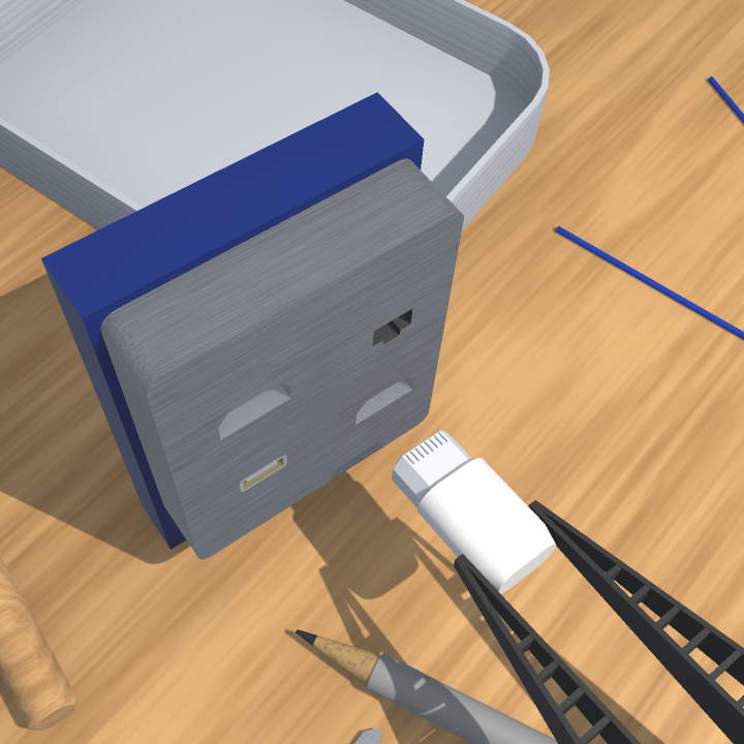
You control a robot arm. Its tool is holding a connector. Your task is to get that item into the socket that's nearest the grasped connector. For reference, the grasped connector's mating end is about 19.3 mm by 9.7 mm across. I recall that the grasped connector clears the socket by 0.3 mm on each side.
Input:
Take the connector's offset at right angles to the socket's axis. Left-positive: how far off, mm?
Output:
2.1 mm

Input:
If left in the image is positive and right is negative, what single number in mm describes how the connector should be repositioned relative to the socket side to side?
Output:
-2.1 mm

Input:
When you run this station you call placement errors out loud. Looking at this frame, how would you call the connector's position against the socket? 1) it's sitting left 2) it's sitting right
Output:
1

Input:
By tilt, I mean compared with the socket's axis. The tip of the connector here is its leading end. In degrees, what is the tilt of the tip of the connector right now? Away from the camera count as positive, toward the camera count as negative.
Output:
+2°

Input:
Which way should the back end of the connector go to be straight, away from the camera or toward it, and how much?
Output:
Away from the camera, 2 degrees.

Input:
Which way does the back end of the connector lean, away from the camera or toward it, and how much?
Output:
Toward the camera, 2 degrees.

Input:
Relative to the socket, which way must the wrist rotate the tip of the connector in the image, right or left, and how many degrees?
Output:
Right, 3 degrees

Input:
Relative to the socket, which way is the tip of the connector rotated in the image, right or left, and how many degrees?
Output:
Left, 3 degrees

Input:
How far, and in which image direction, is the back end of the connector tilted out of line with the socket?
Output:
3° to the right

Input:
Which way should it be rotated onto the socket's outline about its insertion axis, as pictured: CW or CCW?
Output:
CCW

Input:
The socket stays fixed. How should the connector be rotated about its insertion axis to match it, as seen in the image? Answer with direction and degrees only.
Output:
counterclockwise 3 degrees

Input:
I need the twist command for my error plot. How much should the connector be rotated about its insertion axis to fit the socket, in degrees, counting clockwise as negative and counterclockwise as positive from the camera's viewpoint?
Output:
3°

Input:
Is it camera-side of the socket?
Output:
No.

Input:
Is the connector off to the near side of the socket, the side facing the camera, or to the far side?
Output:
far

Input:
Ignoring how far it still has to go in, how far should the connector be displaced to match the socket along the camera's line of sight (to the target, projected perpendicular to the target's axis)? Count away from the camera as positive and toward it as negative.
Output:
-1.7 mm
